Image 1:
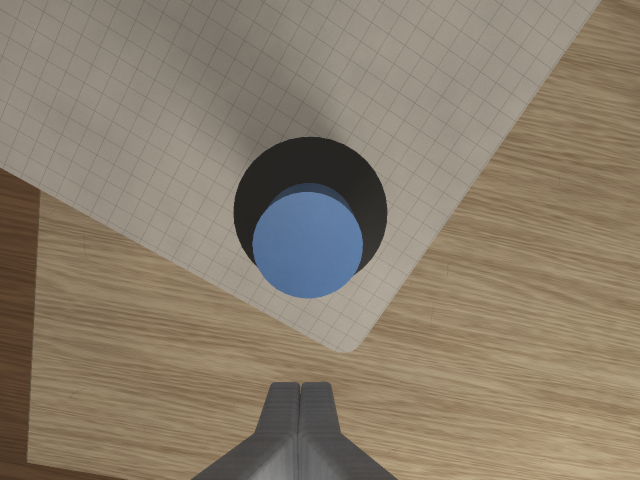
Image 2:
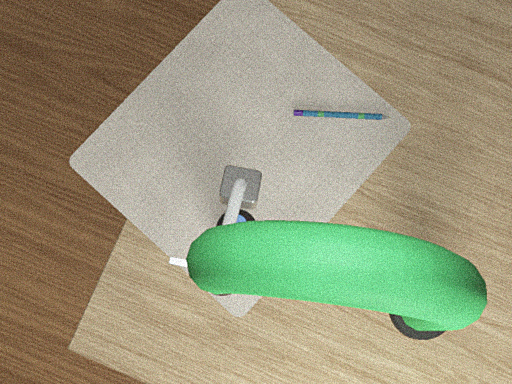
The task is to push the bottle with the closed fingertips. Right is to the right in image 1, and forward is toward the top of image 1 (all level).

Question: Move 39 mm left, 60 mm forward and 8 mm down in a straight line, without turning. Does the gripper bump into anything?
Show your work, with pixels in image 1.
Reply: Path of the gripper's tip: [301, 413] to [176, 231]
Height above the table: 124 mm to 115 mm
Nothing is in the way.
Answer: No
